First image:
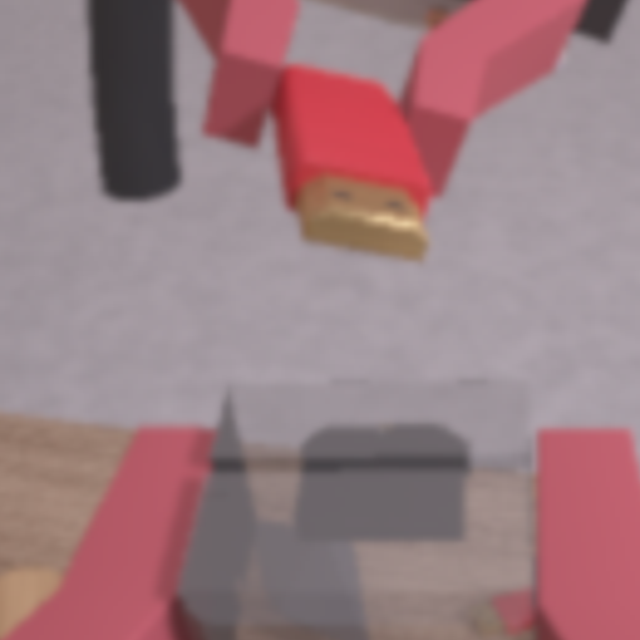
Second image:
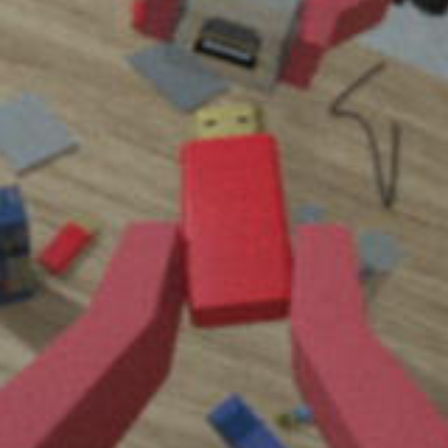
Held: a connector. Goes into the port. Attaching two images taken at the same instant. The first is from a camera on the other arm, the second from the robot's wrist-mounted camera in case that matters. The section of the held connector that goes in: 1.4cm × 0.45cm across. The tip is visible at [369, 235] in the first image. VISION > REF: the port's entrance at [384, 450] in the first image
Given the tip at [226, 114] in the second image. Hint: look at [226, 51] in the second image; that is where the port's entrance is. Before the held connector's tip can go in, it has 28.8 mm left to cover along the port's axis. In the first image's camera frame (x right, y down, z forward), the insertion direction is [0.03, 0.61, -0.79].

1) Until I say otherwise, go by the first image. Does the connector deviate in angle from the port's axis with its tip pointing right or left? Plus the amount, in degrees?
right, 12°

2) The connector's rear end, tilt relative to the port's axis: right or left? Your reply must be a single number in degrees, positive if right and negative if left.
-12

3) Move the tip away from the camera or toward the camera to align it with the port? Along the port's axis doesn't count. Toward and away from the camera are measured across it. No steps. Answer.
away

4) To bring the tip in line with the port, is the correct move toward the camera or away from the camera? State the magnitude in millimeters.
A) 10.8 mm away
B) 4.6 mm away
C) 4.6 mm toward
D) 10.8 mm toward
B
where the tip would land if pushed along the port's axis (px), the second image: [247, 37]

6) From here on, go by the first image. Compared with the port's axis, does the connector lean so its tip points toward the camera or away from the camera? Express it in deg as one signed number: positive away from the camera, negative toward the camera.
-5
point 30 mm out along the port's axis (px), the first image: [403, 268]
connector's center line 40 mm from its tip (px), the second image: [240, 300]

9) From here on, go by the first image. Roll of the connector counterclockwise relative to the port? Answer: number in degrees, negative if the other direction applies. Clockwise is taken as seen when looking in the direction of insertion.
20
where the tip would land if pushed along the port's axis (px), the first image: [342, 407]
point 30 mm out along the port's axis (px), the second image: [201, 134]

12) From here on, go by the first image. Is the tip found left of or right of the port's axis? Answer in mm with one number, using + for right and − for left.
-4.2
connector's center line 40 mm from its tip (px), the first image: [332, 100]
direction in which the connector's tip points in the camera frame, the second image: [-0.16, -0.74, 0.66]

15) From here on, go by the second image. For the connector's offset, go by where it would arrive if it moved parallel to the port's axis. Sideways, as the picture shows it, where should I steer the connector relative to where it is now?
Further left
